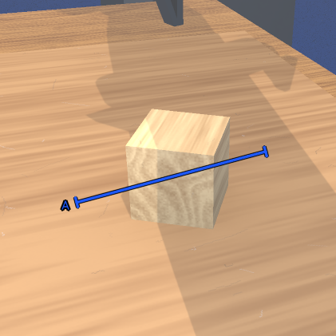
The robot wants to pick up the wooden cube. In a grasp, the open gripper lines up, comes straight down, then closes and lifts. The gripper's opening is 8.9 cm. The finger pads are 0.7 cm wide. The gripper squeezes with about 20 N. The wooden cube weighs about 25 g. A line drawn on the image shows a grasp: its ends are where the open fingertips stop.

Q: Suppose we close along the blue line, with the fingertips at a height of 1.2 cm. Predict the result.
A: It's held firmly, and lifts cleanly.
